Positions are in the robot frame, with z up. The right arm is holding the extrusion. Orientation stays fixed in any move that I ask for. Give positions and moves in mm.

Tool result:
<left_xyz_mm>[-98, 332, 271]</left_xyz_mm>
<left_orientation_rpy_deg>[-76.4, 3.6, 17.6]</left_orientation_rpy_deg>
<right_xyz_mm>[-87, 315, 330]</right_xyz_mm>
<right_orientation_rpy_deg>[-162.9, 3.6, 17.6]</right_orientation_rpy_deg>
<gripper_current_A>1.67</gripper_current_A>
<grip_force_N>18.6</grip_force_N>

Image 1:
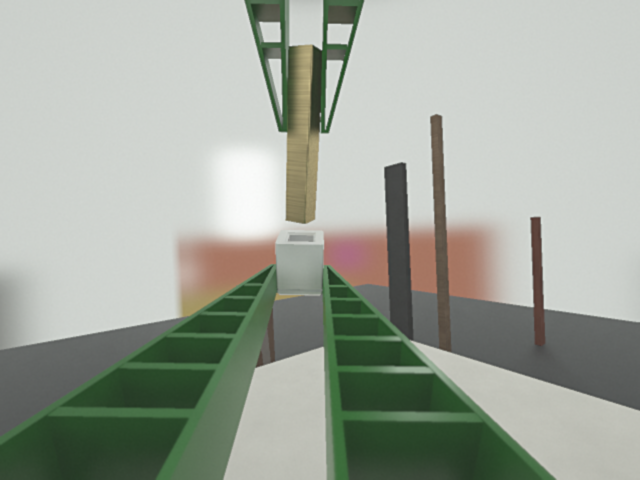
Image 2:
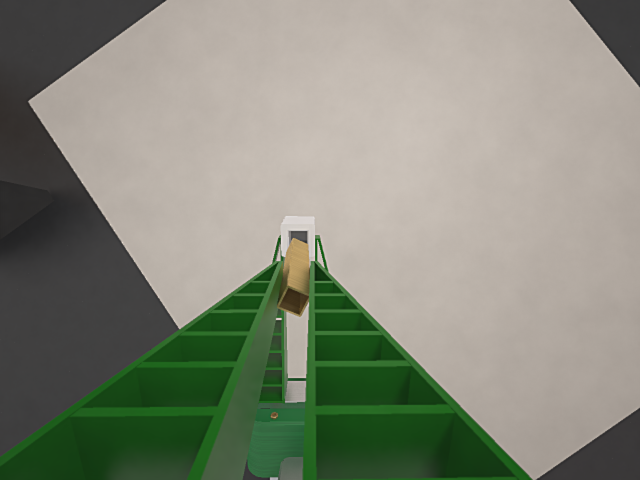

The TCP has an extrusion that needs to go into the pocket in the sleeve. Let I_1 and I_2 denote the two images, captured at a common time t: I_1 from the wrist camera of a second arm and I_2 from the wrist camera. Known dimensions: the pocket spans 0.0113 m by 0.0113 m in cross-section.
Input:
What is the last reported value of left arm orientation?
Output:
[-76.4, 3.6, 17.6]
